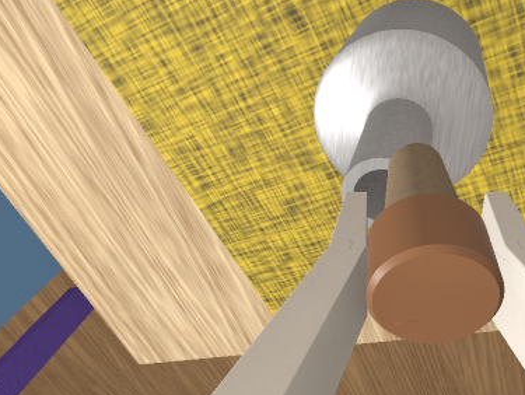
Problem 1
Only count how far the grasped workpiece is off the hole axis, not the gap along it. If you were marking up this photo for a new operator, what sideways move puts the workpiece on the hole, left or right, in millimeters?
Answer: Left, 7 mm
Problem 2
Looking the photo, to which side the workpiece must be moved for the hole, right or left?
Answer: Left
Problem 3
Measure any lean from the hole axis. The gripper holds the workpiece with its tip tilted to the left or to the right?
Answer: The tip is tilted to the left.
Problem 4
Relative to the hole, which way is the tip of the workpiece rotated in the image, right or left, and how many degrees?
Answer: Left, 8 degrees
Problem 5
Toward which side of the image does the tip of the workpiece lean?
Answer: Left
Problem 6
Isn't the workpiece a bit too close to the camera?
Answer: Yes
